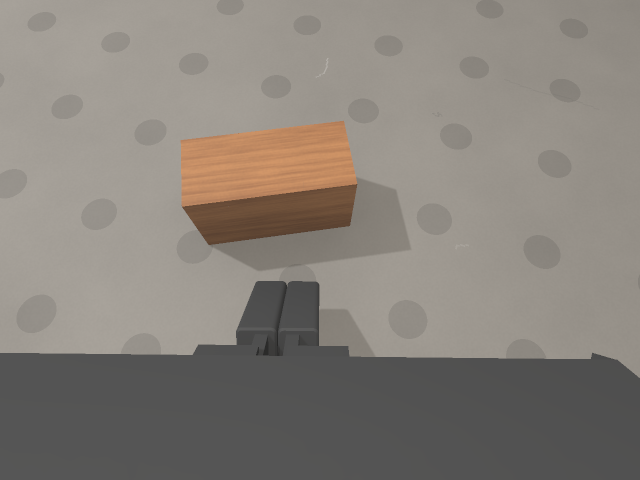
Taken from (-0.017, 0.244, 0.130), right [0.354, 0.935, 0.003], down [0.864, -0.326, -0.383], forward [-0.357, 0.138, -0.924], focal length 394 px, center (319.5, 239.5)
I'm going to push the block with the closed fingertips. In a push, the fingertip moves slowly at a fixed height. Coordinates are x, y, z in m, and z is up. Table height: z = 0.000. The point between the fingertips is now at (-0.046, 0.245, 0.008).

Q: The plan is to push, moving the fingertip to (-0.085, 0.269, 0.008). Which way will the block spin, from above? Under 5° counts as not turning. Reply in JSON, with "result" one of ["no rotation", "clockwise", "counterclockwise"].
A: {"result": "counterclockwise"}

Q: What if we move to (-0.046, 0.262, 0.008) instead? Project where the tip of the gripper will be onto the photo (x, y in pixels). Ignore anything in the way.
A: (339, 290)
